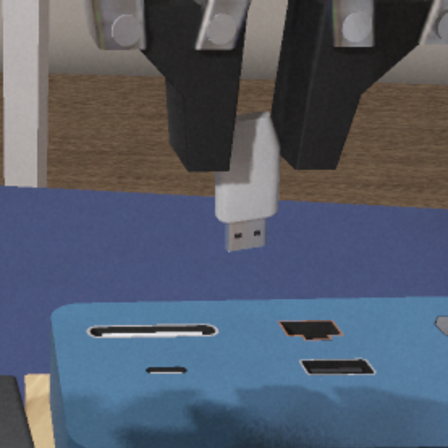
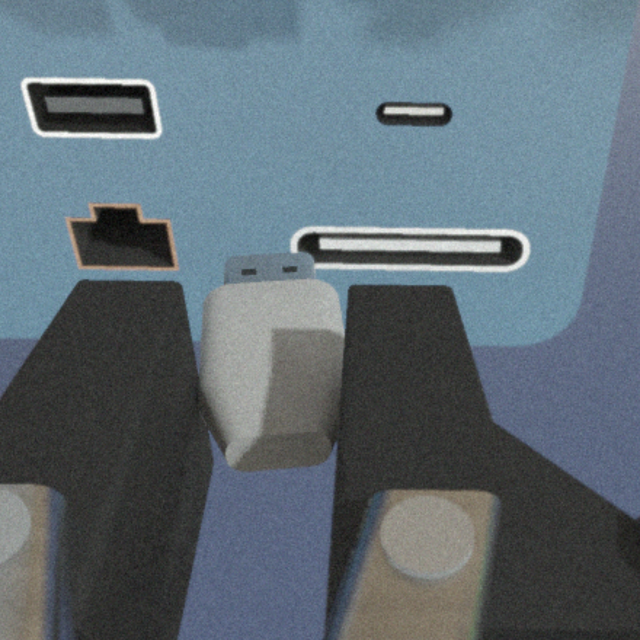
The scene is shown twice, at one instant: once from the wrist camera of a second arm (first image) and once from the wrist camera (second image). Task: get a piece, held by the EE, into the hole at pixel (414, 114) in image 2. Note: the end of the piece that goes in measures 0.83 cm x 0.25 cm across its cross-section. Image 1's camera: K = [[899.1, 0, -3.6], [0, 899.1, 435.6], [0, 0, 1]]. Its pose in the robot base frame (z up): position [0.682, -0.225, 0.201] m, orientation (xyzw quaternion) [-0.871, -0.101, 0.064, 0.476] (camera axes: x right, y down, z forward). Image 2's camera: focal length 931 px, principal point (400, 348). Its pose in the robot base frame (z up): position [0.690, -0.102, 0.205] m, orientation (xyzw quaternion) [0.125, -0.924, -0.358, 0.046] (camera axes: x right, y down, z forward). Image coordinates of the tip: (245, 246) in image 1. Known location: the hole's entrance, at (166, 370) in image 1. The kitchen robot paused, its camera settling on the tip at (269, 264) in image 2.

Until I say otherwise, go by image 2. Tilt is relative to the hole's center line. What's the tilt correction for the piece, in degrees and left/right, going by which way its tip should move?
7° right
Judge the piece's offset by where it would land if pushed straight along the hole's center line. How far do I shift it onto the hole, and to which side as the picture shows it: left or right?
13.4 mm to the right
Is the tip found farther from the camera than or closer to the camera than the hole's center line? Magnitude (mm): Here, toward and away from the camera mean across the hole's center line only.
2.5 mm farther
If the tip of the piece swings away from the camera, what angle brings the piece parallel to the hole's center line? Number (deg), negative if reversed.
-7
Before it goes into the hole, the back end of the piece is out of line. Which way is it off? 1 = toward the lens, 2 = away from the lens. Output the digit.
1
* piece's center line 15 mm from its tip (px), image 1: (247, 175)
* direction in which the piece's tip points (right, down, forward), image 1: [0.15, 0.76, 0.63]
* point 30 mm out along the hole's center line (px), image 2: (416, 277)
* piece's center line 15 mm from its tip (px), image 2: (274, 359)
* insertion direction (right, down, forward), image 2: [0.00, -0.67, 0.74]
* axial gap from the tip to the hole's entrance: 26.8 mm
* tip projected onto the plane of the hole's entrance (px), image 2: (295, 121)
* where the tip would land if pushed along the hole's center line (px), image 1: (228, 366)
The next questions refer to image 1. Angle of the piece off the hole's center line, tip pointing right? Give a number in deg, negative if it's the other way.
6
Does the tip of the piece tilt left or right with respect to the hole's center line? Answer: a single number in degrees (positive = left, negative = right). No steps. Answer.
-6
